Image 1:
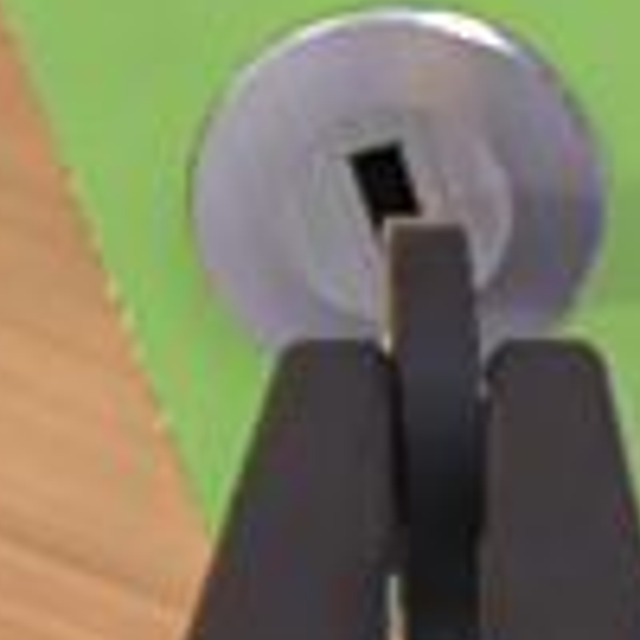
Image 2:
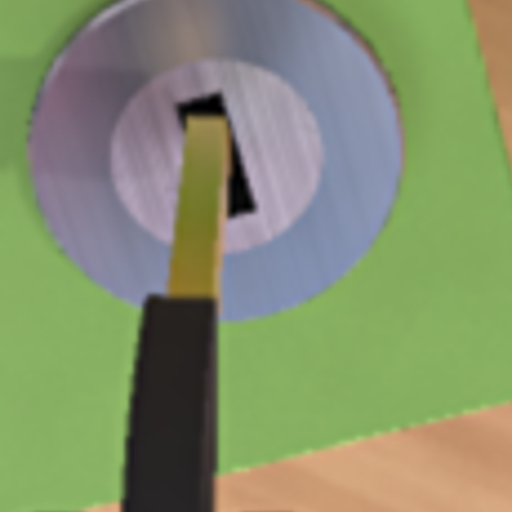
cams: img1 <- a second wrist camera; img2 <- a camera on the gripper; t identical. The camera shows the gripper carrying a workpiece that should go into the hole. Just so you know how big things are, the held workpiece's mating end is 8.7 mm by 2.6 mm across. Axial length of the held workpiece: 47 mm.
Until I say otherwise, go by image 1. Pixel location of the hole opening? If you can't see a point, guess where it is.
(395, 214)

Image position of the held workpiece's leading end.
(403, 255)

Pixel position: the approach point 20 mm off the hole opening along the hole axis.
(383, 350)

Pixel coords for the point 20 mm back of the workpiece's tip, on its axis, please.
(418, 351)

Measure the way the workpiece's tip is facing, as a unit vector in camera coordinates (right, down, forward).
[-0.06, -0.38, 0.92]

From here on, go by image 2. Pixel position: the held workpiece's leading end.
(209, 149)

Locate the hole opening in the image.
(216, 157)

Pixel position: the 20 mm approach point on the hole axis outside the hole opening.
(225, 298)

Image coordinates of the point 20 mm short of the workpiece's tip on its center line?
(191, 332)

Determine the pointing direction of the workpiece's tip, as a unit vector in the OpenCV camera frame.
[0.07, -0.42, 0.90]

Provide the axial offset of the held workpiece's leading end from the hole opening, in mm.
2.5

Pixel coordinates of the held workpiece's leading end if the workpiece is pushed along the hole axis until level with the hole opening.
(208, 134)

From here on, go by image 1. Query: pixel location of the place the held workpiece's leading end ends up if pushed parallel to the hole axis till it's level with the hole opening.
(404, 240)

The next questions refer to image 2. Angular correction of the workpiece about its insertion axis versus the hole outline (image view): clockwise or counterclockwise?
counterclockwise

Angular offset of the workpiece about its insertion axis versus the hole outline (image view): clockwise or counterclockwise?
clockwise

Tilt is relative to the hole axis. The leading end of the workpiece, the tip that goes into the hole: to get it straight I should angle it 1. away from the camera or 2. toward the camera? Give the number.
1

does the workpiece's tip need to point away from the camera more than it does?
yes

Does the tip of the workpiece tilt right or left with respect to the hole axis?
Right

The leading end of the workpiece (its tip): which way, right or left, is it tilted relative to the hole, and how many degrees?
Right, 5°

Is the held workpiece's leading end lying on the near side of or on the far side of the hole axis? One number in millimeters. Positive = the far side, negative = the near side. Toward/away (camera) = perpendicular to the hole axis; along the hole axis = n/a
-1.8

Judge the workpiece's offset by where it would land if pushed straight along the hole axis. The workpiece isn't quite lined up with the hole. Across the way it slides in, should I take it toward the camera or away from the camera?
away

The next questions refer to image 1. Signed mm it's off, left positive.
-0.7 mm

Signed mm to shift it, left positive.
0.7 mm
